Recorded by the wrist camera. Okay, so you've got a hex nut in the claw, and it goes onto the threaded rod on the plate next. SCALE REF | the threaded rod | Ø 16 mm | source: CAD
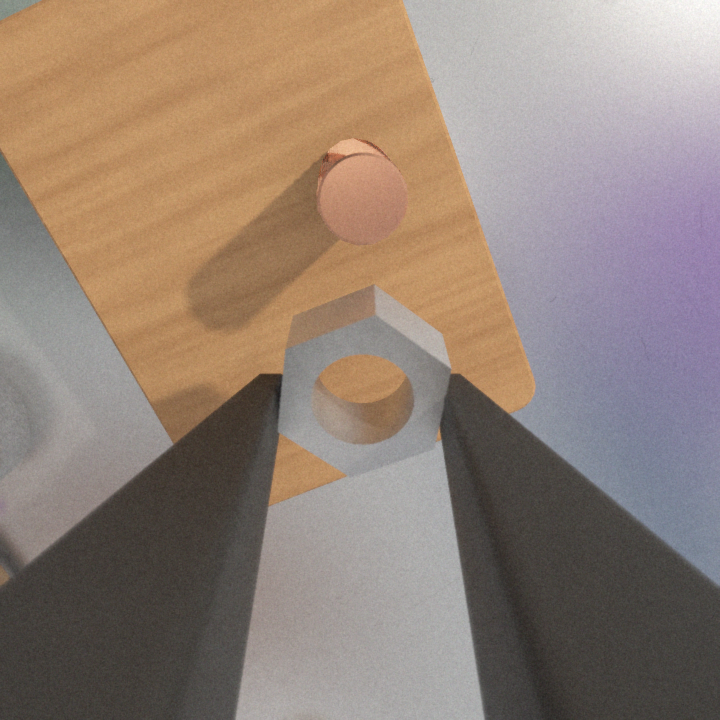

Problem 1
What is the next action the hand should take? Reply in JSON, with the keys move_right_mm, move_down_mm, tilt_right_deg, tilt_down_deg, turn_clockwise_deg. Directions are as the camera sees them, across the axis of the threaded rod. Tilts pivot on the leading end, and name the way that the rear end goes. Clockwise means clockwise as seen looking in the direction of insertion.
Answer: {"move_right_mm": 0.4, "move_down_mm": -27.2, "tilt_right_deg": 3, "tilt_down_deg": -5, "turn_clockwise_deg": 0}
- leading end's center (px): (362, 362)
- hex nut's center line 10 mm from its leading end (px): (362, 390)
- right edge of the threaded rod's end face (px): (405, 199)
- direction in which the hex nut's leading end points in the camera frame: [0.00, -0.44, 0.90]
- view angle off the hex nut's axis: 26.4°

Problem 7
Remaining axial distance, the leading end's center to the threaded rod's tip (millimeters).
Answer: Hard to tell from nearly end-on: probably 0 to 9 mm. A side view would settle it.
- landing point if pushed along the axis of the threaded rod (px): (360, 350)
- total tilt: 5.2°
